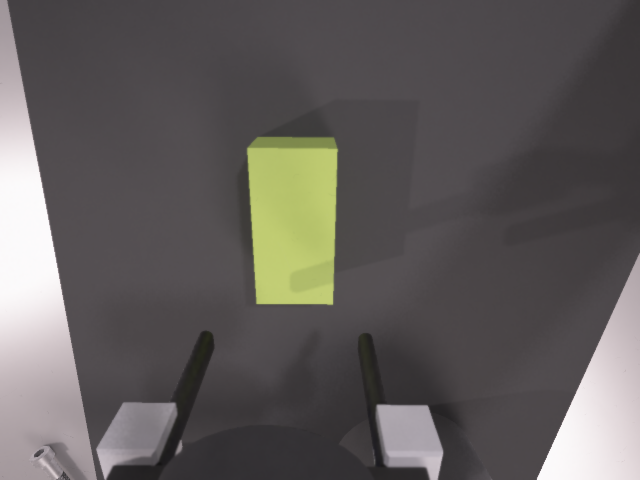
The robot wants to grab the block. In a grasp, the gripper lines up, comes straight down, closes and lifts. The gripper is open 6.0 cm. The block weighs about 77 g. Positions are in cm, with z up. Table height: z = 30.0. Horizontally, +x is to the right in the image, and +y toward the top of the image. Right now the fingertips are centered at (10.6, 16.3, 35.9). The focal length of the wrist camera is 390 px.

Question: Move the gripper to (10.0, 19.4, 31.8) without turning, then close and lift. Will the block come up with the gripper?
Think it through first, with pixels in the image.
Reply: Open fingertips: (215, 233) and (339, 236)
Their height above the table: 1.8 cm
Way in: clear.
The fingers overlap it by 1.3 cm from their tips.
Width at the pads: 3.6 cm
Once gripped, the pads press on it head-on.
Weight: about 77 g
Center of mass: (295, 220), 0.7 cm horizontally from the middle of where it's gripped
The pads can hold that.
Answer: Yes.

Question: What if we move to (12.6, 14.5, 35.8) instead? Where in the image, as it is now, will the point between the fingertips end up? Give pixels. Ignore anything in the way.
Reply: (332, 371)

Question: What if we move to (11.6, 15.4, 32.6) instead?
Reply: (310, 313)
